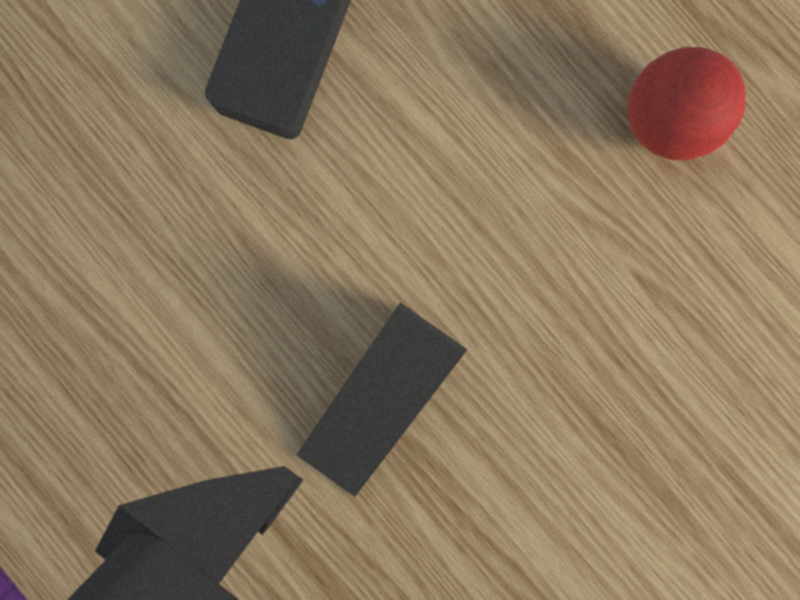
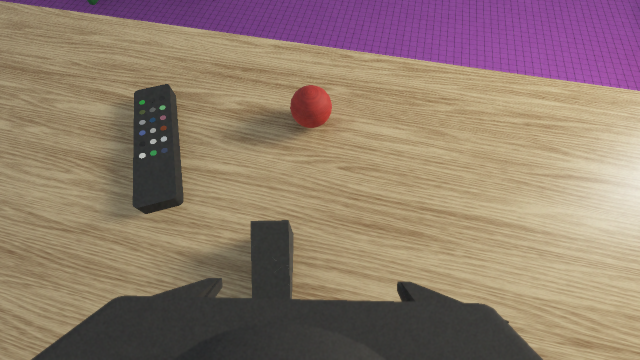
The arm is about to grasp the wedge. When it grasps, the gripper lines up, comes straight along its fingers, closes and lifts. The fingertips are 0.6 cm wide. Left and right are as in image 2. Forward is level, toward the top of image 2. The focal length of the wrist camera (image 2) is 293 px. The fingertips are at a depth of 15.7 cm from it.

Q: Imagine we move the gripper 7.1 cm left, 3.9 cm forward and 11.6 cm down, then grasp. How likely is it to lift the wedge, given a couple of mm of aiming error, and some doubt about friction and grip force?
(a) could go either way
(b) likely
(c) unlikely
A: a
